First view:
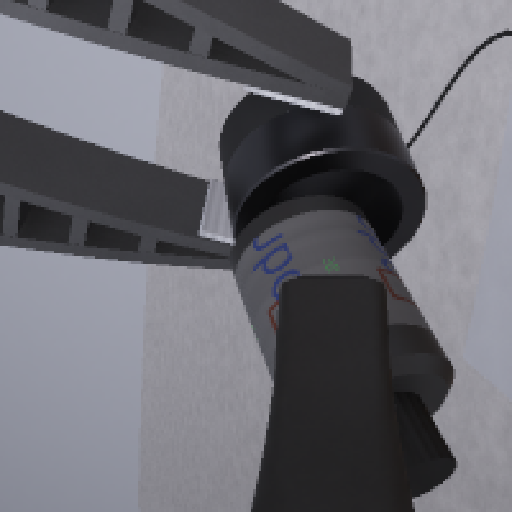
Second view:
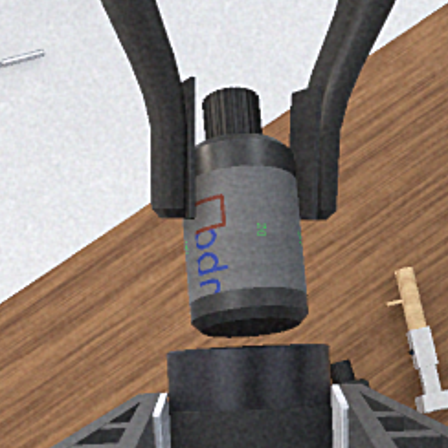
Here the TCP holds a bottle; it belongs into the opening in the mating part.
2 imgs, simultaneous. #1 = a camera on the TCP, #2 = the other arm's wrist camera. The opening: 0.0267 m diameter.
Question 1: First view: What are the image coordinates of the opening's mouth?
x=332, y=223

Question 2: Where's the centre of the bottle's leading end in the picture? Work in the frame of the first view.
x=296, y=239

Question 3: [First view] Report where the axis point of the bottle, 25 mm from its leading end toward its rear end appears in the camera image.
x=347, y=348

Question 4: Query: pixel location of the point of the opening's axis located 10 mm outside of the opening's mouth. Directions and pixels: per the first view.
x=344, y=263

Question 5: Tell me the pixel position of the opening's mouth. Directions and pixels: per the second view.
x=247, y=348

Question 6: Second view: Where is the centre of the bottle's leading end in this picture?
x=250, y=328

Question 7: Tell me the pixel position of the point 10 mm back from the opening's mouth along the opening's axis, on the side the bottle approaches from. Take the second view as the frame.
x=245, y=303

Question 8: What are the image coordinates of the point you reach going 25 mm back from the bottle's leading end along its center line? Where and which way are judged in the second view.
x=240, y=214

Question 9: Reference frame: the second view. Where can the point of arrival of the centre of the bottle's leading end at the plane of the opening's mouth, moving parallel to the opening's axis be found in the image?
x=251, y=347

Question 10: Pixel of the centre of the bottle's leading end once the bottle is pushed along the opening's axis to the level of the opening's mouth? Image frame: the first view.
x=292, y=223

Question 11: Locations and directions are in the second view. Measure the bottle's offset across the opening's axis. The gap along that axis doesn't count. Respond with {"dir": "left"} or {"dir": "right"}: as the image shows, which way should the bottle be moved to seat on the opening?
{"dir": "left"}

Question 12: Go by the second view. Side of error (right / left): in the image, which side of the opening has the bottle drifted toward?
Right

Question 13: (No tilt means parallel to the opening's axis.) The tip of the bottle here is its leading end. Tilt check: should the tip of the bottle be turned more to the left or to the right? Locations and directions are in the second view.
left

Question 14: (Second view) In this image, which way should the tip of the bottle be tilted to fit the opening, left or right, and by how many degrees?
Left, 2 degrees

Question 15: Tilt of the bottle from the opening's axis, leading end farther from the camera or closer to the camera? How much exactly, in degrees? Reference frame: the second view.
7° closer

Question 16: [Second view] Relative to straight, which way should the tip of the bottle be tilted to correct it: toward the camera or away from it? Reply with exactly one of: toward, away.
away

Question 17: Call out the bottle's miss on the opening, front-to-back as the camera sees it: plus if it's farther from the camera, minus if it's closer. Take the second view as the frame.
-7 mm

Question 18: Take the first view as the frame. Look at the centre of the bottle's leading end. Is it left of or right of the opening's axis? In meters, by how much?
0.007 m left

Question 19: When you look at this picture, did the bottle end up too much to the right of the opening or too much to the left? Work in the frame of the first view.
left
